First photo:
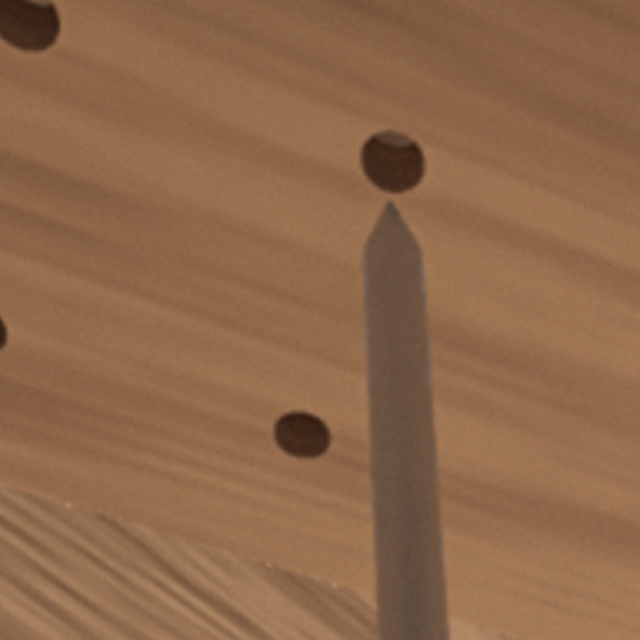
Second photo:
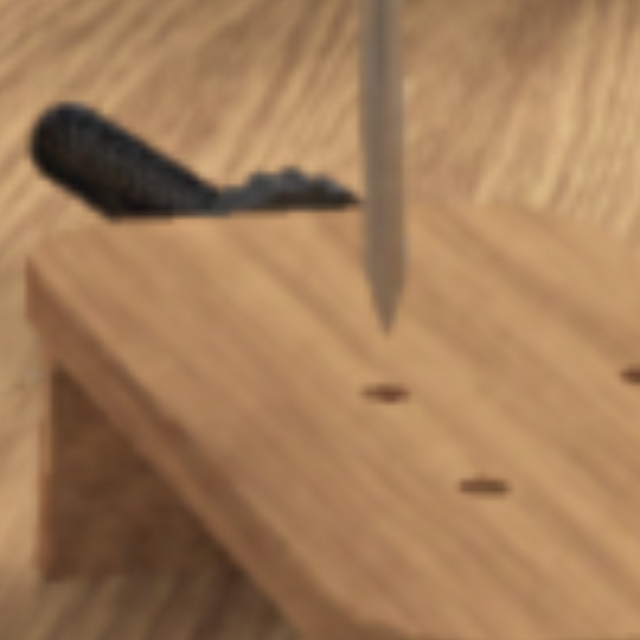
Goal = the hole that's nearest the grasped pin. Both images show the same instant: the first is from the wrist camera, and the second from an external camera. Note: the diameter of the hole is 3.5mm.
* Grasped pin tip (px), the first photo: (390, 205)
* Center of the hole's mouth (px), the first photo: (392, 162)
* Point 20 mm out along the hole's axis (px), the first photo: (379, 404)
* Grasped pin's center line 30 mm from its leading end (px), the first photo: (411, 593)
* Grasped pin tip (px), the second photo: (386, 336)
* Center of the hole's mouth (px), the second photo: (385, 393)
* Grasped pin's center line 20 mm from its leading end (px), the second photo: (380, 50)
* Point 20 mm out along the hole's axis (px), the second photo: (398, 111)
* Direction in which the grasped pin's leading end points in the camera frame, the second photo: [0.03, 0.98, 0.18]
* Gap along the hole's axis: 4.1 mm
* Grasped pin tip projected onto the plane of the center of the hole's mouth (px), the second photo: (384, 394)
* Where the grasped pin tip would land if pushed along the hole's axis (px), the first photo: (392, 160)
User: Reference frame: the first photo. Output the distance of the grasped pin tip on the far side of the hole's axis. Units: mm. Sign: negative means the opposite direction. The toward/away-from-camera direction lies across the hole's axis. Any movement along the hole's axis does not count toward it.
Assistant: -0.1
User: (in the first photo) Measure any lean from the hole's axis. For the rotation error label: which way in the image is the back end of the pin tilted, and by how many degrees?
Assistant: Right, 4°
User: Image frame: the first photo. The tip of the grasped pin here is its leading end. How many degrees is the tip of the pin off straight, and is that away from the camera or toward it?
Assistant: 2°, away from the camera
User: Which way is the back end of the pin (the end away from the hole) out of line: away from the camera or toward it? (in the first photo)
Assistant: Toward it
